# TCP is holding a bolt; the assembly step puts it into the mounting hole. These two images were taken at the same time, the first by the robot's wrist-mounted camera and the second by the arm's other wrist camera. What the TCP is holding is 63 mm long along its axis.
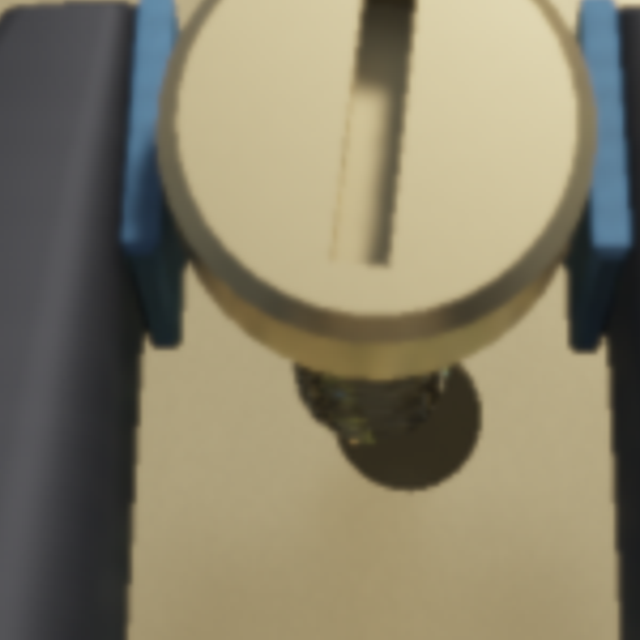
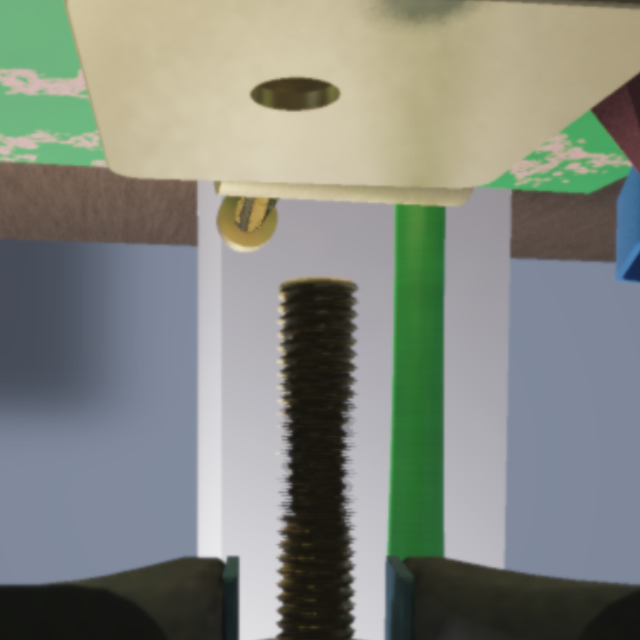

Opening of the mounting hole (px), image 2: (295, 95)
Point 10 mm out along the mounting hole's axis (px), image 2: (294, 164)
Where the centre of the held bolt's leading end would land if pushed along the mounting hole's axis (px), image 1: (369, 449)

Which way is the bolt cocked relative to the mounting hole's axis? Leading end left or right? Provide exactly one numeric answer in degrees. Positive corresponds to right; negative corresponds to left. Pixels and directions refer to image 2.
0

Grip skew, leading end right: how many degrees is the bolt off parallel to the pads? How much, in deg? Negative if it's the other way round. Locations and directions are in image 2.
0

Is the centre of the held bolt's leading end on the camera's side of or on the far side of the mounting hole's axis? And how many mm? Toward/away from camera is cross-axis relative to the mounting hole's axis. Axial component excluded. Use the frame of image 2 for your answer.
Camera's side, 2.9 mm
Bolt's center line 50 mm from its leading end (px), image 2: (315, 627)
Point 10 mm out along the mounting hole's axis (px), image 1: (409, 385)
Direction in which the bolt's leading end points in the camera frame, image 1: [0.00, 0.45, 0.89]

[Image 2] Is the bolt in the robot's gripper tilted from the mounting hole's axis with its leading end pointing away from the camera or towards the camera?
Away

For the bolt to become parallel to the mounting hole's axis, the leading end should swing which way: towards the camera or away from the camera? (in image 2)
Towards
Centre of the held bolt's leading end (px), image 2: (318, 285)
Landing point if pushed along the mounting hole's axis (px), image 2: (319, 87)
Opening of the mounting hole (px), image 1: (407, 414)
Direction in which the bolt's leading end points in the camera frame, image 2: [0.01, -1.00, 0.00]
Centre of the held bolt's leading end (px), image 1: (369, 366)
